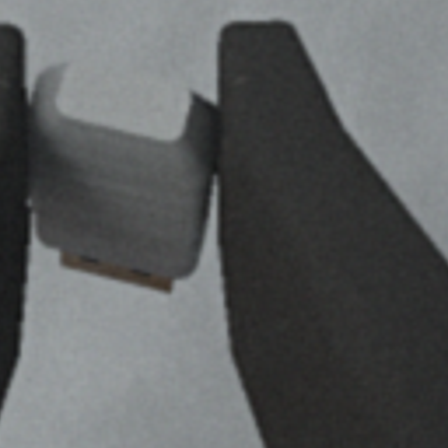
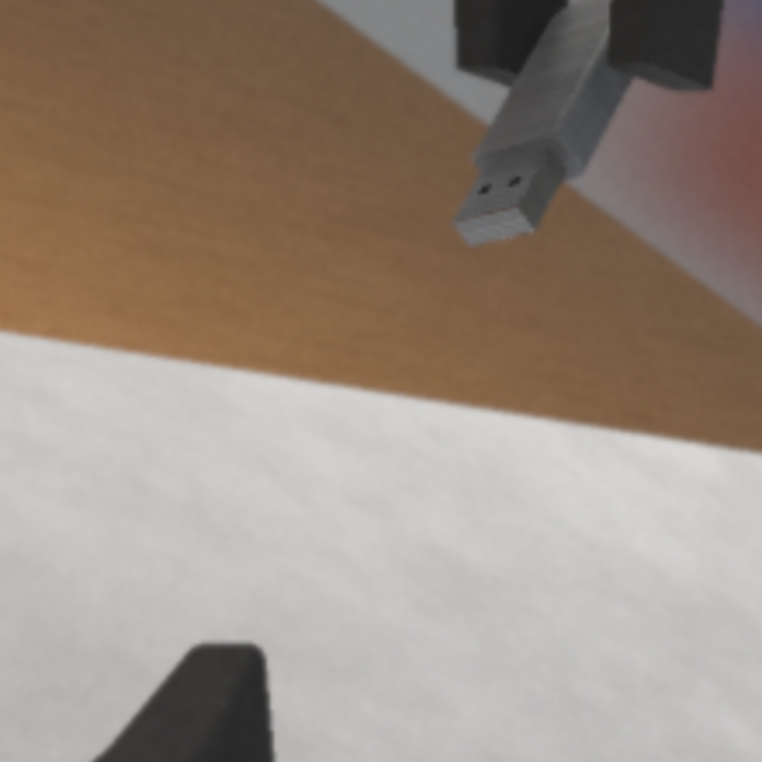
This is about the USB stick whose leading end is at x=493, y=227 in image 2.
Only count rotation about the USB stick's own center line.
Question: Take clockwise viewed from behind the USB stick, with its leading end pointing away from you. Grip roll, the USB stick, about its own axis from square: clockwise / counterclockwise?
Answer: clockwise

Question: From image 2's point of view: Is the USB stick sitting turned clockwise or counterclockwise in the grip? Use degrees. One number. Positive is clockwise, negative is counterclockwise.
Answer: -15

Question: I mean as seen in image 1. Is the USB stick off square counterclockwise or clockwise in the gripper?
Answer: clockwise

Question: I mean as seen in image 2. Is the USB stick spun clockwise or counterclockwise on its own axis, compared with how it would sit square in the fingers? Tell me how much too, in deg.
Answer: counterclockwise, 15°
